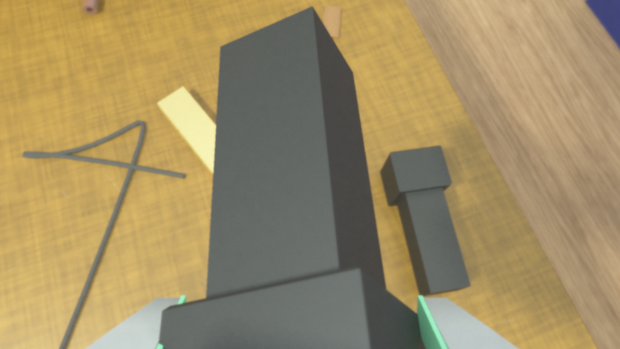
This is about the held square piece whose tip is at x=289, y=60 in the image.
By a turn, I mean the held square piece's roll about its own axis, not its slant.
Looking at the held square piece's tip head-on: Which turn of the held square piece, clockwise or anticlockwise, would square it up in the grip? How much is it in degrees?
27 deg anticlockwise

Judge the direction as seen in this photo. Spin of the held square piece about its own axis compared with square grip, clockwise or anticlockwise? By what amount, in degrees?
27 deg anticlockwise
